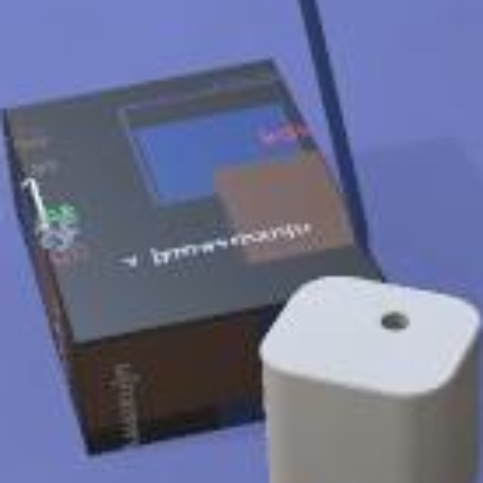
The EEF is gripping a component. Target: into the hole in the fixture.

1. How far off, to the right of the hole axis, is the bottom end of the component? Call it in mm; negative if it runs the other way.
-3.5

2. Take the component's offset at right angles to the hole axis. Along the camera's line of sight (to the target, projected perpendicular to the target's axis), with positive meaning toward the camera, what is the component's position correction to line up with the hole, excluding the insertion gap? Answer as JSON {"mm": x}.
{"mm": 2.3}

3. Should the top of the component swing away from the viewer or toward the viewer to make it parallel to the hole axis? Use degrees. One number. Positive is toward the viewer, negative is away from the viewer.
9.1

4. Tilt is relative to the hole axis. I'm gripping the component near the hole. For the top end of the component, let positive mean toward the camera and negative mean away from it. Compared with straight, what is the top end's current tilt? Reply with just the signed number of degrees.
-9.1

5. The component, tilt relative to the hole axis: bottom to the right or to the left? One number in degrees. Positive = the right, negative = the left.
10.4

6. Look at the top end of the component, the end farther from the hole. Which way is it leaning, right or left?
Left
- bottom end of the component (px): (366, 258)
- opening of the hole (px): (395, 320)
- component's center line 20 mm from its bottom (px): (334, 115)
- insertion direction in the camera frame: [0.11, 0.75, 0.65]
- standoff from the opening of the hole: 8.5 mm
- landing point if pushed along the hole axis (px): (368, 311)
